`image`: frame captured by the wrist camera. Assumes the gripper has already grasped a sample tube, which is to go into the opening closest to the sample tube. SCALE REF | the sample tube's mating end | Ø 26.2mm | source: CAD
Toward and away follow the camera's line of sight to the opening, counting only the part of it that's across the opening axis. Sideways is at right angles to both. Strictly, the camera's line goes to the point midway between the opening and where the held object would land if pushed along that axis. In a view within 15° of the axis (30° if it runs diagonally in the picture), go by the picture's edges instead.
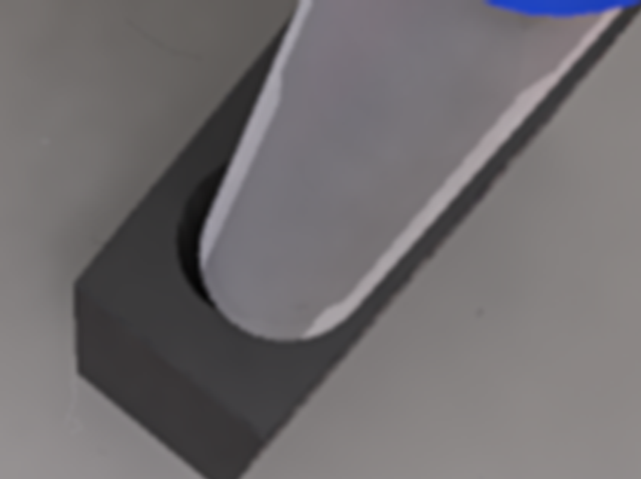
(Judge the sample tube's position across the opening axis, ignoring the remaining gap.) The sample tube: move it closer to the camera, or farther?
Farther
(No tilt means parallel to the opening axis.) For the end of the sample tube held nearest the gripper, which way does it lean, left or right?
right
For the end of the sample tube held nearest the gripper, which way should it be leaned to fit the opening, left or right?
left
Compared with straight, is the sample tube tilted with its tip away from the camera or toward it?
It's tilted with its tip toward the camera.
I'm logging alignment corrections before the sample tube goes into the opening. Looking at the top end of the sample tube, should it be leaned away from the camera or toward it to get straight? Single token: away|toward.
toward
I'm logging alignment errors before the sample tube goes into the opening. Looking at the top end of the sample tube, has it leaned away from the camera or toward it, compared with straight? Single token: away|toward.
away
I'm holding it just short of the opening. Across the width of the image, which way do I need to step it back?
To the left.
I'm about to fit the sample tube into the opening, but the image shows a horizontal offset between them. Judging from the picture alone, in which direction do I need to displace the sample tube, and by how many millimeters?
Left, 5.3 mm.
